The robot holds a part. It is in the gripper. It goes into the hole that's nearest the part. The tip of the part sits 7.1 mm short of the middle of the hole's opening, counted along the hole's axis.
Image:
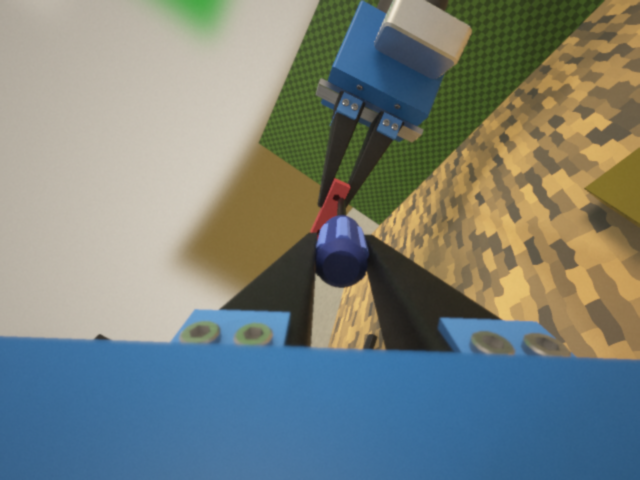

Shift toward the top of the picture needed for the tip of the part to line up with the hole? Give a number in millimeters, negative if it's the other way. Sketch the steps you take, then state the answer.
Tip at [341, 201], hole at [336, 198]
Gap along the axis ≈ 7.1 mm
Pushed straight in, it lands at [341, 199]
Its miss has a component of 1.0 px toward the bottom of the picture
Scale that way ≈ 1.25 px/mm
Offset = 1.0 / 1.25 = 0.8 mm
So: +0.8
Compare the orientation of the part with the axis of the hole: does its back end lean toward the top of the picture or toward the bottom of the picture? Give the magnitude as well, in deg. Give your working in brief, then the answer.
Tip at [341, 201]
50 mm back along its center line: [341, 216]
If it were straight, that would be at [346, 219]
The difference has a component of 2.7 px toward the top of the picture
At about 1.6 px/mm, that's 2.7 / 1.6 = 1.7 mm
Its back end leans asin(1.7 / 50) = 2° that way, so its tip points toward the bottom of the picture
So: 2 deg up
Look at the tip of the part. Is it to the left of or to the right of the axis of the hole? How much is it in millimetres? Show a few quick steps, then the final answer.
Tip at [341, 201], hole at [336, 198]
Gap along the axis ≈ 7.1 mm
Pushed straight in, it lands at [341, 199]
Its miss has a component of 4.6 px right
Scale that way ≈ 1.26 px/mm
Offset = 4.6 / 1.26 = 3.7 mm
So: 3.7 mm right
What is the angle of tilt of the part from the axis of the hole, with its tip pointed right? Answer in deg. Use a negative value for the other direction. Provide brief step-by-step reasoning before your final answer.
Tip at [341, 201]
50 mm back along its center line: [341, 216]
If it were straight, that would be at [346, 219]
The difference has a component of 4.7 px left
At about 1.66 px/mm, that's 4.7 / 1.66 = 2.8 mm
Its back end leans asin(2.8 / 50) = 3° that way, so its tip points right
So: +3
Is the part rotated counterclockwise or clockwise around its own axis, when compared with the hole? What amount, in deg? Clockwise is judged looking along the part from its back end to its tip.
Unclear from this view: somewhere between 9 deg counterclockwise and 41 deg counterclockwise. I'd look again from closer, or from another side.
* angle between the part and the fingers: 4 deg
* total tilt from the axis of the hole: 4 deg
